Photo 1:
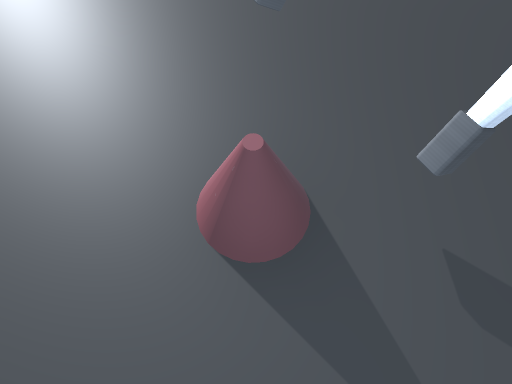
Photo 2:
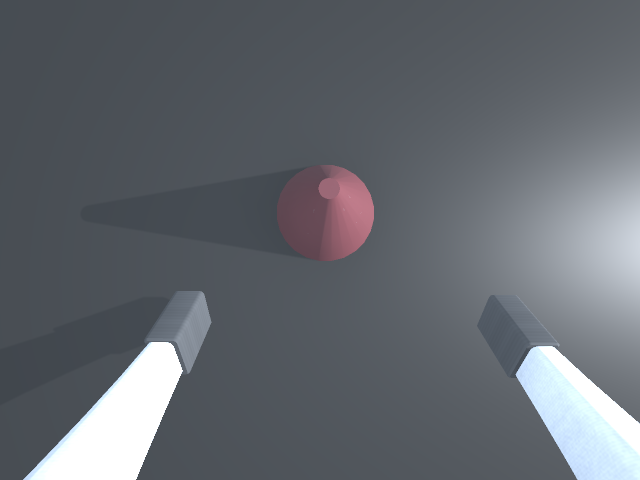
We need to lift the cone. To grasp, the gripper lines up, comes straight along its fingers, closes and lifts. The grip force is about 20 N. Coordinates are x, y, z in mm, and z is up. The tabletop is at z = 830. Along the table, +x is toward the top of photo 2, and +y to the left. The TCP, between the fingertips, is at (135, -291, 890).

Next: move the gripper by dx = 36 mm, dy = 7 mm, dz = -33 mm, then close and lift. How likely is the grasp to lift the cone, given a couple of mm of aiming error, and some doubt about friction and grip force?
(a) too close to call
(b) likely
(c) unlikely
a

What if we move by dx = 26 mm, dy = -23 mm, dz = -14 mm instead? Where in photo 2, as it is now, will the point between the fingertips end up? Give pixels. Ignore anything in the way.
(398, 239)

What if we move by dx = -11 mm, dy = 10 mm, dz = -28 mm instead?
(316, 322)
